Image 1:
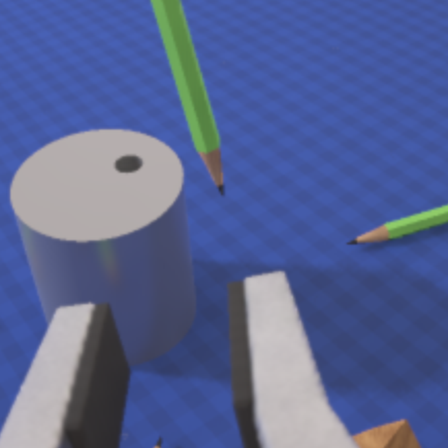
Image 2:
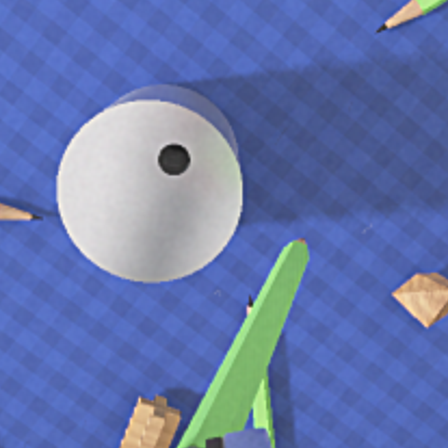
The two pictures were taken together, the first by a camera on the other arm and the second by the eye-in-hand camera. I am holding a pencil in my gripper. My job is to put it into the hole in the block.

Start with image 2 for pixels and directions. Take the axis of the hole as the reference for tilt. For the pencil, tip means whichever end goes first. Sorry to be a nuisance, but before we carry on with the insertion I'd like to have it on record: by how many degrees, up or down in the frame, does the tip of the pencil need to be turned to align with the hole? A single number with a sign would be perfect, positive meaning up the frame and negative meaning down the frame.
+2°

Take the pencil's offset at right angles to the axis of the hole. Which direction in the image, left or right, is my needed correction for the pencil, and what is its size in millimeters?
Left, 37.9 mm

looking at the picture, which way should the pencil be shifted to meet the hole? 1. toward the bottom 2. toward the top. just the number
2

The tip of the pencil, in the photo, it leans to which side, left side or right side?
right
